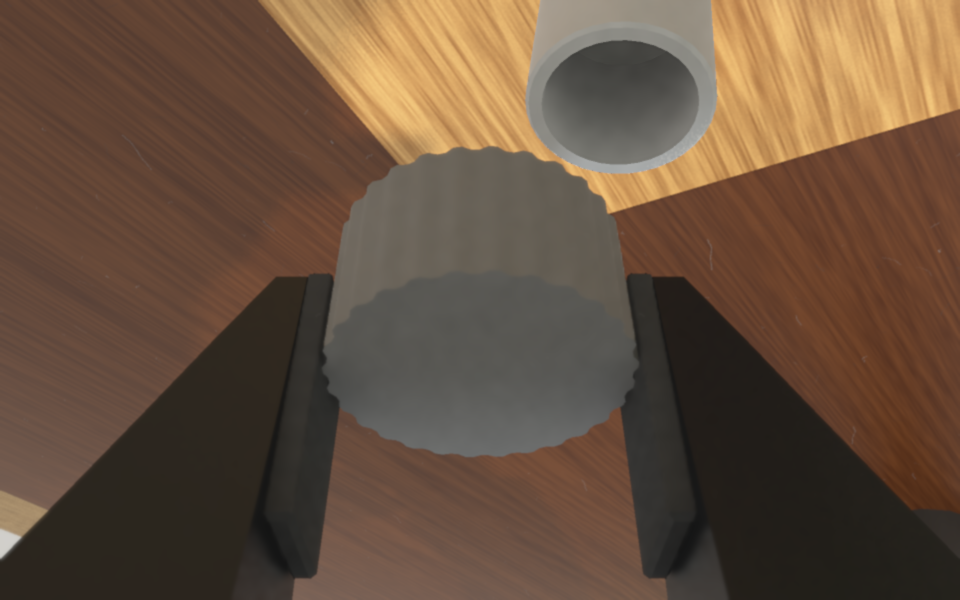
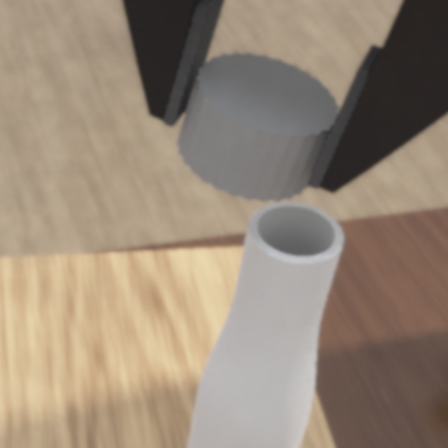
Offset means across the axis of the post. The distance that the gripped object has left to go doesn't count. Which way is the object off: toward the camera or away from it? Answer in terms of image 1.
Away from the camera, 5.4 mm.
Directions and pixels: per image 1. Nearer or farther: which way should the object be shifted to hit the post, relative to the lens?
Nearer
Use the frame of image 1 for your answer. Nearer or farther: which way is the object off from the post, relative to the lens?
Farther
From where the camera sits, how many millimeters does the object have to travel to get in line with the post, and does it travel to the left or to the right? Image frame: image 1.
11.8 mm, to the right
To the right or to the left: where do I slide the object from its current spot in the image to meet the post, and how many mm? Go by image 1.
To the right, 11.8 mm
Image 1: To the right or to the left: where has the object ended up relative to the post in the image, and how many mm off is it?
To the left, 11.8 mm
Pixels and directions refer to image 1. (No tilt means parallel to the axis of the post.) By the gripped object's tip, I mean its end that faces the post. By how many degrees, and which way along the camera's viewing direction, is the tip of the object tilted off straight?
4° away from the camera
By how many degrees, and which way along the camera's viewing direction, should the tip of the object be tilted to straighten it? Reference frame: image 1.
4° toward the camera
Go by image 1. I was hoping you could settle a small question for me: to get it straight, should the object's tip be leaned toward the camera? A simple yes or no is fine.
Yes
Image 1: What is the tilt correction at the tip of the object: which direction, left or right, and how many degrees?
Right, 8°
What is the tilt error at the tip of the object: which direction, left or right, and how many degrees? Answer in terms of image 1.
Left, 8°
